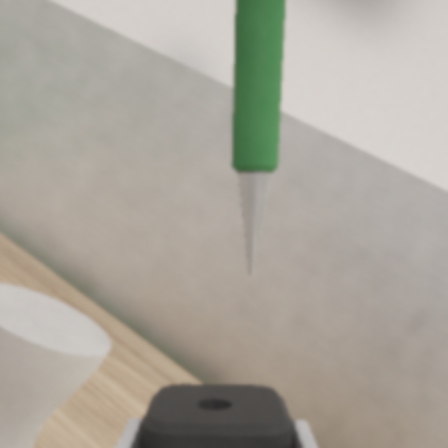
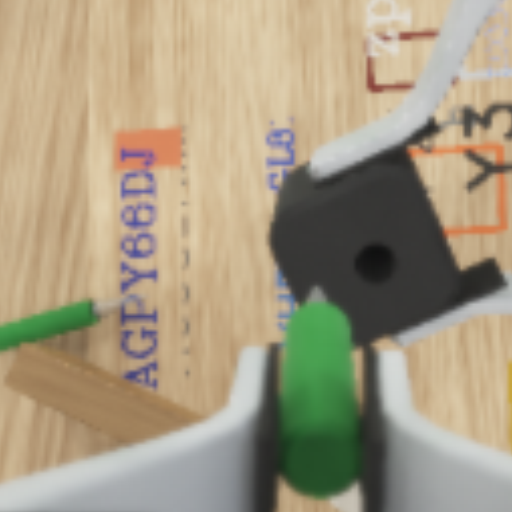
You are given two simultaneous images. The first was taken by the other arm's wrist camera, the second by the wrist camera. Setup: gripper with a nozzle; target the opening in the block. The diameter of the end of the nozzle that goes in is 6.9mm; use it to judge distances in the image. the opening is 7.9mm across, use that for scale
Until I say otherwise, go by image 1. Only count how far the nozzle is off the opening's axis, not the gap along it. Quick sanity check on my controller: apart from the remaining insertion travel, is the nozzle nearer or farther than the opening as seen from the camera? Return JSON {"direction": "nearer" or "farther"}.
{"direction": "farther"}
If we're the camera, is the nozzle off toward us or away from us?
away from us
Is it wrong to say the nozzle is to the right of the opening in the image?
No
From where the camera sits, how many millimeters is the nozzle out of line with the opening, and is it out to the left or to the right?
7.5 mm, to the right
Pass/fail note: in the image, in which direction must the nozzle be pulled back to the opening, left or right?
Left
